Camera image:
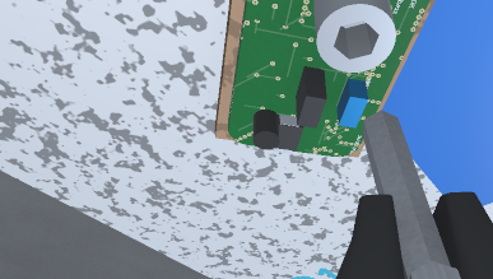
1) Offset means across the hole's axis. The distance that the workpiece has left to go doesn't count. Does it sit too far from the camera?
Yes.

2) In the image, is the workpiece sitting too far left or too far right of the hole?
Right

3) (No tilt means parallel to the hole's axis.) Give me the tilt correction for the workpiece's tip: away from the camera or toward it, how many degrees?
Toward the camera, 10°

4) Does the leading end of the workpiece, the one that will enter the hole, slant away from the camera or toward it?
away

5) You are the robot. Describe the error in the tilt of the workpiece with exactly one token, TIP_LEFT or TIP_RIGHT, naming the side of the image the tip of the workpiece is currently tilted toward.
TIP_LEFT

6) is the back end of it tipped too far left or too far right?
right

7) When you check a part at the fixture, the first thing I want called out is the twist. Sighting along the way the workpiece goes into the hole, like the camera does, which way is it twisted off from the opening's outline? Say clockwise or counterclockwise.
counterclockwise
